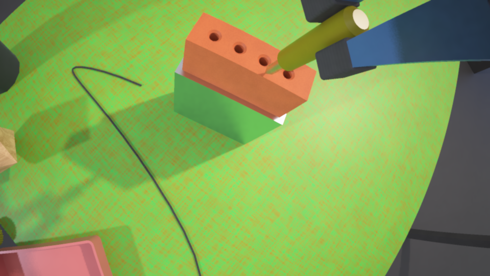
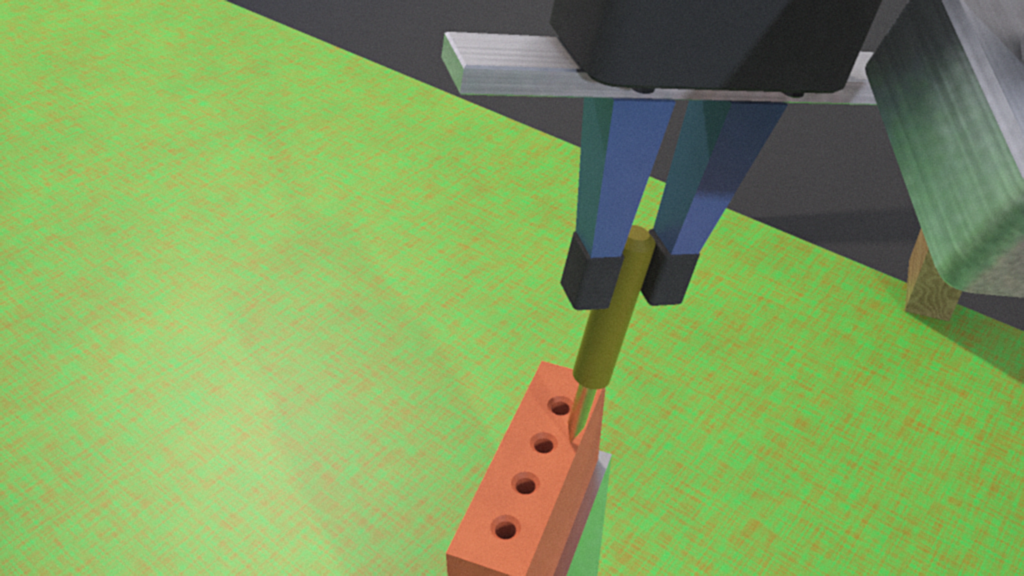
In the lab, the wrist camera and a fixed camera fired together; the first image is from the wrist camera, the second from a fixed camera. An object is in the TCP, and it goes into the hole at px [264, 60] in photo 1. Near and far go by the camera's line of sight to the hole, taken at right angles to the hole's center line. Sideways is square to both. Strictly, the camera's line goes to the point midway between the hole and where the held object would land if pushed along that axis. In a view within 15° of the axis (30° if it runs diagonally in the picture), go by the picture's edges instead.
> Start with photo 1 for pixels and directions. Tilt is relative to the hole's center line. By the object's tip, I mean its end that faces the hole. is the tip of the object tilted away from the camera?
yes
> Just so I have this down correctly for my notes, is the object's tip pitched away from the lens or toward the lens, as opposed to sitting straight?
Away
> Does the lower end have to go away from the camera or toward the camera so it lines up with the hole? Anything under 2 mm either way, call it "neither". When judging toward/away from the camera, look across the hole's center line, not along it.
Away
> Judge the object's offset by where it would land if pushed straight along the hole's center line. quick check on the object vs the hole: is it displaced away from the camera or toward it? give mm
toward the camera, 6 mm
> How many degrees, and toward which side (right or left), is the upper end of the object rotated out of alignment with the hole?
8° to the right
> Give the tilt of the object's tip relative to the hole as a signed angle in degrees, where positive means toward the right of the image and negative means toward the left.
-8°
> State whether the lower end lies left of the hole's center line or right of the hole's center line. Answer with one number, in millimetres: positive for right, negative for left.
5
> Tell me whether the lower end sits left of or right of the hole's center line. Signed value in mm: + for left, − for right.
-5
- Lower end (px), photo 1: (265, 73)
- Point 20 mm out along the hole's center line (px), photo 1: (278, 42)
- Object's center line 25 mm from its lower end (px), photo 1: (286, 60)
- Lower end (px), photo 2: (570, 441)
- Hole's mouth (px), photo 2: (543, 443)
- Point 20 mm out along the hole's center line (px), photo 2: (545, 395)
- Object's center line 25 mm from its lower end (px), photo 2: (590, 379)
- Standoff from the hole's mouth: 0 mm
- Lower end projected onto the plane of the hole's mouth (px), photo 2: (570, 442)
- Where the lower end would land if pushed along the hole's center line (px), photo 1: (265, 73)
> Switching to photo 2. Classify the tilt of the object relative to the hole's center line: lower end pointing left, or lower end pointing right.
Left
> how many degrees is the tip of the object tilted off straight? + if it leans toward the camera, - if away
+4°
